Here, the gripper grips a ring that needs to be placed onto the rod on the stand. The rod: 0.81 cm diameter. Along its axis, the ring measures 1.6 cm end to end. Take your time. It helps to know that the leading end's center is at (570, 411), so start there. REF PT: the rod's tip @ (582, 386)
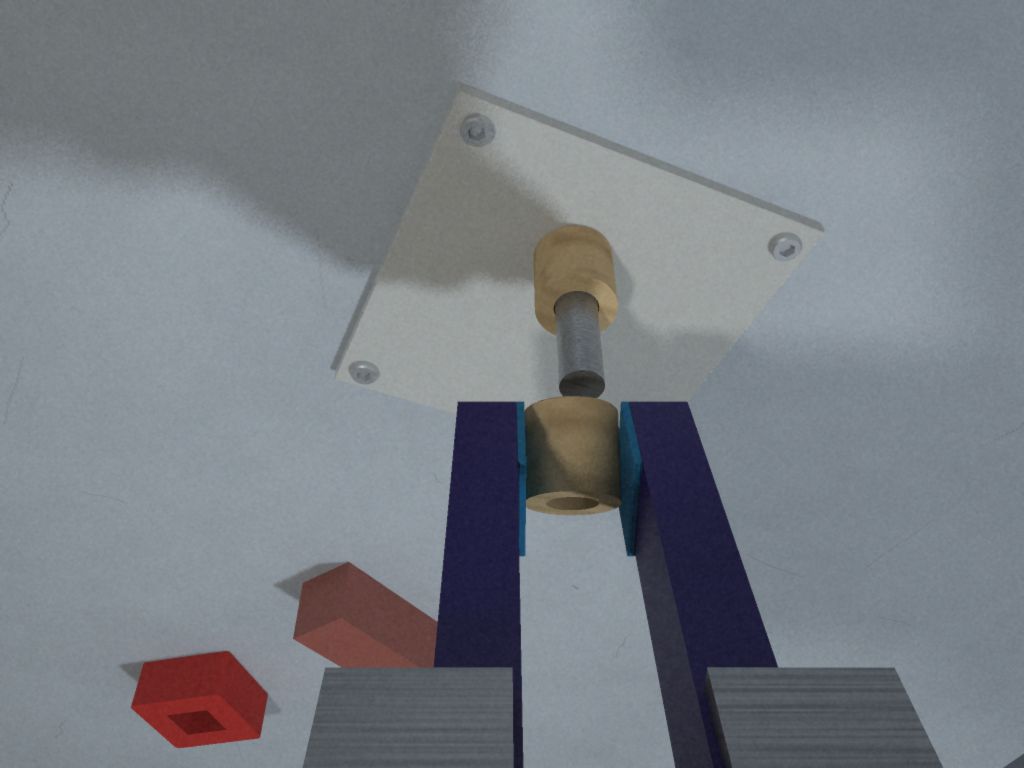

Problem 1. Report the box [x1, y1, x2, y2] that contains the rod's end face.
[559, 370, 605, 402]
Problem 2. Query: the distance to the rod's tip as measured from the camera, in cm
17.4 cm
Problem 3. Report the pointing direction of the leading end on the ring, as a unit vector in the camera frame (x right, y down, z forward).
[0.01, -0.93, 0.37]
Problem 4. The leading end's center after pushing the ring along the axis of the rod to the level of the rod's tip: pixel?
(569, 380)
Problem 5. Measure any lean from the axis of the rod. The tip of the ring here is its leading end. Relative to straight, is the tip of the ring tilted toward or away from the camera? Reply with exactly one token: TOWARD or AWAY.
TOWARD
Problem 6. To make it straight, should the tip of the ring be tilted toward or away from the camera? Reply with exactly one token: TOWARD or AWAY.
AWAY
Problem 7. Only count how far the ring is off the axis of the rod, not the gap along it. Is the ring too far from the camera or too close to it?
Too close to the camera, by 2 mm.
